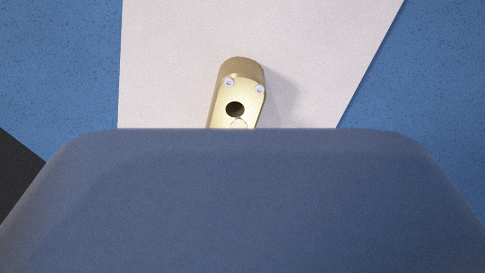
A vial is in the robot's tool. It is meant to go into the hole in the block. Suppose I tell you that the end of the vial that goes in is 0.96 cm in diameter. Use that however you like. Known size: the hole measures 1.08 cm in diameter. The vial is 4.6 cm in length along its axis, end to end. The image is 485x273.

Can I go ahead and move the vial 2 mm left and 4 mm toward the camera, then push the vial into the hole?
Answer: Yes. It's already straight, so go ahead.
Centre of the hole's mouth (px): x=235, y=109
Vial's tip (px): x=238, y=117
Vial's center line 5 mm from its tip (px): x=238, y=123
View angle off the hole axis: 32 degrees
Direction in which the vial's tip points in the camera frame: [-0.01, -0.60, 0.80]
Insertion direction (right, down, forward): [0.00, -0.60, 0.80]
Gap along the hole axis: 2 mm
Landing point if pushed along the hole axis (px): x=238, y=115
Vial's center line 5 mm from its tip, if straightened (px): x=238, y=123
